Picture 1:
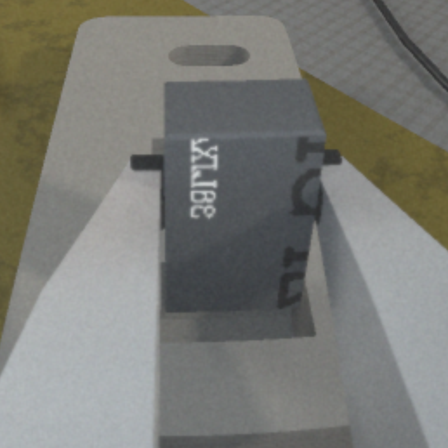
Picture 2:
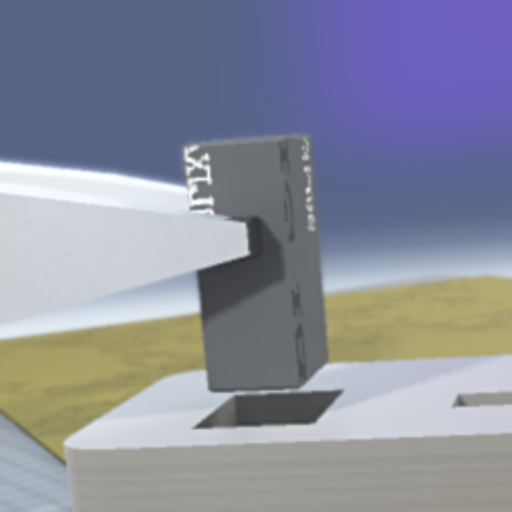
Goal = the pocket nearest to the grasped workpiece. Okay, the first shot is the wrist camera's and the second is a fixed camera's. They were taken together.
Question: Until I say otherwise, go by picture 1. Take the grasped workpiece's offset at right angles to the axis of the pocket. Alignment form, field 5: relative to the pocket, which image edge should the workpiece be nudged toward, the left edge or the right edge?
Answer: Right edge

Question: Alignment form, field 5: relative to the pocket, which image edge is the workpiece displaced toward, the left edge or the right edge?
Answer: Left edge
